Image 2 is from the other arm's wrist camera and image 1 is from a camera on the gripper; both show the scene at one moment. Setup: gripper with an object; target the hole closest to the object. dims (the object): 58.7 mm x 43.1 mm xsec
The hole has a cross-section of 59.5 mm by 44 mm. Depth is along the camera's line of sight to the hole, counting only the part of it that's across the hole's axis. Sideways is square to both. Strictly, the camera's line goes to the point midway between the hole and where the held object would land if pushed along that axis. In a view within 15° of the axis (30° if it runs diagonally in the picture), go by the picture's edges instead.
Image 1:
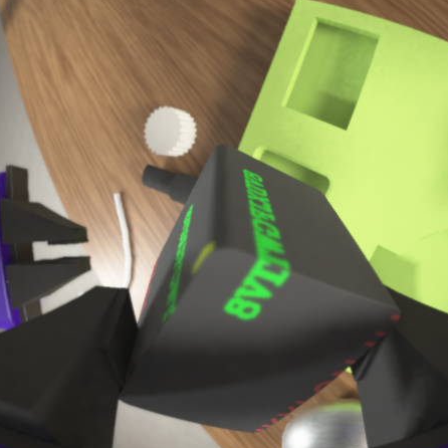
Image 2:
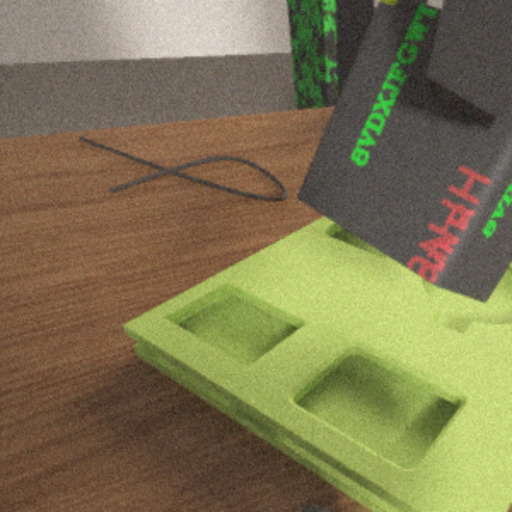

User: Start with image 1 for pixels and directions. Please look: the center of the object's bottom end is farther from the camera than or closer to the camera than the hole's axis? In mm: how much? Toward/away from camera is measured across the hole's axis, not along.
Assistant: 5.8 mm closer
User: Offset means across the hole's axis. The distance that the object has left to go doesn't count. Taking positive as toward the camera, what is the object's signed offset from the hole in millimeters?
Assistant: +5.8 mm
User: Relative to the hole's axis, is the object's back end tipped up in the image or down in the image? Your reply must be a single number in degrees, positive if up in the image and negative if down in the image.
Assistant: -30
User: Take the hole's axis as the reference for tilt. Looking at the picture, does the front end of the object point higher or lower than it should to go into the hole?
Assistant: higher
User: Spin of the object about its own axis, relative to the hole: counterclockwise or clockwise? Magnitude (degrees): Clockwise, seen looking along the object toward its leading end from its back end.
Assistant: 8 deg clockwise
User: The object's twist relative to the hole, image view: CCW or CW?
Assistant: CW
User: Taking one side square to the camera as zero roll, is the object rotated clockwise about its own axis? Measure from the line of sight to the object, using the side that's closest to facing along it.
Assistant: Yes
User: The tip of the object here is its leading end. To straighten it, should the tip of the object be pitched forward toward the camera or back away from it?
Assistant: The tip should be pitched forward toward the camera.
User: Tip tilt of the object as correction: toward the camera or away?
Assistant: As correction, the tip should be tilted 18° toward the camera.
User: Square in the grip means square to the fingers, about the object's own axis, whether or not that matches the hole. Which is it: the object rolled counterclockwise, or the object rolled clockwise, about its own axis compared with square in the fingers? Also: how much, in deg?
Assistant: 27 deg clockwise
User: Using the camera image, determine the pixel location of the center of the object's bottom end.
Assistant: (235, 237)
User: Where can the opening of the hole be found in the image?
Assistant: (273, 212)
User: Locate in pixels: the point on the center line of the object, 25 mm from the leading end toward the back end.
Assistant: (238, 282)
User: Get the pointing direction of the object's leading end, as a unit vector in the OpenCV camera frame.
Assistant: [0.00, -0.33, 0.94]
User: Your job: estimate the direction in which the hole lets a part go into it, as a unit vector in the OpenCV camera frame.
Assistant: [0.47, 0.02, 0.88]
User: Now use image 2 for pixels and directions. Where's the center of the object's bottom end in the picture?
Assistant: (395, 252)
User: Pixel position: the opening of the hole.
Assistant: (378, 397)
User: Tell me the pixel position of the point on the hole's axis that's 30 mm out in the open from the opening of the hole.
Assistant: (381, 343)
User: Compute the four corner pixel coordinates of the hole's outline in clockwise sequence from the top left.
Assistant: (288, 397), (353, 341), (465, 397), (410, 470)
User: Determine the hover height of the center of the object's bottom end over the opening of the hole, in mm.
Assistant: 63.4
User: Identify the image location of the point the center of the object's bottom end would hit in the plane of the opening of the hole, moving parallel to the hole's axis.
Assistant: (385, 385)
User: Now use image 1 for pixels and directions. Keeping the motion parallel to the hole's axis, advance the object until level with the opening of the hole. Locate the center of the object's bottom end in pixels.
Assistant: (285, 216)
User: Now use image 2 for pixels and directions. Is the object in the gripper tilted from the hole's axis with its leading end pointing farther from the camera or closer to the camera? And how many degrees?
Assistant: 25 deg closer
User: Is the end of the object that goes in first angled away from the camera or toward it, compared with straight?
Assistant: toward
